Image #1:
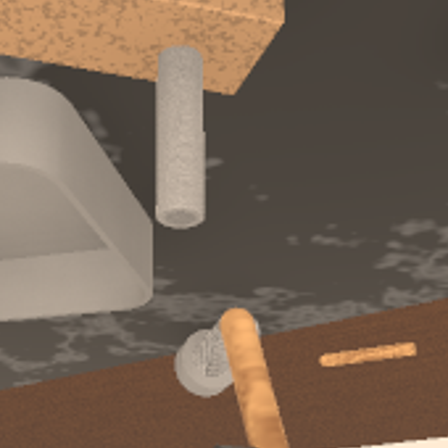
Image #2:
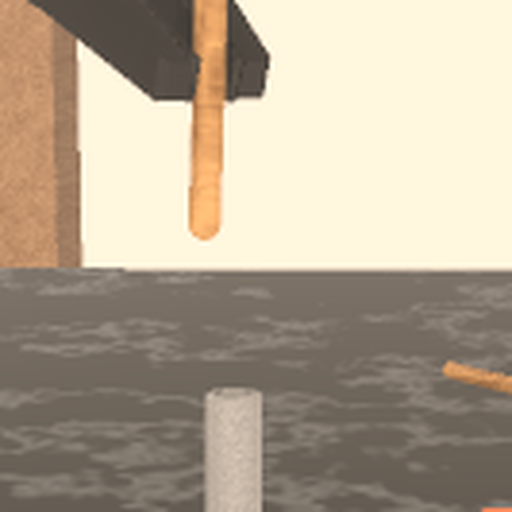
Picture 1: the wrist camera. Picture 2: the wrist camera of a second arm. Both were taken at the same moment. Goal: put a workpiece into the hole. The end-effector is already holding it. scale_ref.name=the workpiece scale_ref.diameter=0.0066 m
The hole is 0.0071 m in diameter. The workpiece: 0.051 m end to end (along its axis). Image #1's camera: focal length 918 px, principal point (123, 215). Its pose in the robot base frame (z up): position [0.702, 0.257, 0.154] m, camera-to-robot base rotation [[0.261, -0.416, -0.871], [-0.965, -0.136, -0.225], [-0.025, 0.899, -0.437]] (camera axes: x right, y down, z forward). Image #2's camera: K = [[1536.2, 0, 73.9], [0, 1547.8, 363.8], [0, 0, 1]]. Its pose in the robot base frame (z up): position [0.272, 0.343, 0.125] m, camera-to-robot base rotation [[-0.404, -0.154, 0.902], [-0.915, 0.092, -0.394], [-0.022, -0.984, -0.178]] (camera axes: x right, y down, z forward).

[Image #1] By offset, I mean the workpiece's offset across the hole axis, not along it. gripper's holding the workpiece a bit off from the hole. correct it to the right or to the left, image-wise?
to the left
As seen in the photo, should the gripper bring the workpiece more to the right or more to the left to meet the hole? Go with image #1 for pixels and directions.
It should bring it more to the left.
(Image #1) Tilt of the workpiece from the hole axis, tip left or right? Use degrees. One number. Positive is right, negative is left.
-11
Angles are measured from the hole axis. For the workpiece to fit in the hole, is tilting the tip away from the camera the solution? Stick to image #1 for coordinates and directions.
No
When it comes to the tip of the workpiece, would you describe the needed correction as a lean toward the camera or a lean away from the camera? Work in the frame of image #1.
Toward
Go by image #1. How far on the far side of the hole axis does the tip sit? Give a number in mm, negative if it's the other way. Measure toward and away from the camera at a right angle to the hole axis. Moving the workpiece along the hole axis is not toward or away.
-16.6
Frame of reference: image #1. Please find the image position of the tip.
(233, 310)
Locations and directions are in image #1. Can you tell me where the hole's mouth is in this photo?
(180, 218)
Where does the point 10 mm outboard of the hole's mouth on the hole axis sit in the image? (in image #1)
(180, 259)
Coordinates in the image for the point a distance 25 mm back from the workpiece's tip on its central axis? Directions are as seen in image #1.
(265, 433)
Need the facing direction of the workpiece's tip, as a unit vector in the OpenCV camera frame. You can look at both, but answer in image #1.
[-0.16, -0.82, 0.55]
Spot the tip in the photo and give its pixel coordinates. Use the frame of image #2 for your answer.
(204, 240)
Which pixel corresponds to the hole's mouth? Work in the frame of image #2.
(233, 393)
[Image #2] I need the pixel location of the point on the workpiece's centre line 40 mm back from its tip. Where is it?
(210, 43)
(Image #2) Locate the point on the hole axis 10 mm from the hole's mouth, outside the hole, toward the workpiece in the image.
(233, 342)
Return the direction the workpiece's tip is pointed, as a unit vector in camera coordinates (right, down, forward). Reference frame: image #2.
[-0.03, 1.00, -0.05]
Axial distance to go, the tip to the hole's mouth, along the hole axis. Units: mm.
27.7 mm
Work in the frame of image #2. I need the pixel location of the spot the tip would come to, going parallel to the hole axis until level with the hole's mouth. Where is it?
(205, 375)
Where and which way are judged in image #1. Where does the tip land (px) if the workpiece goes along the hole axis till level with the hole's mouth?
(229, 182)
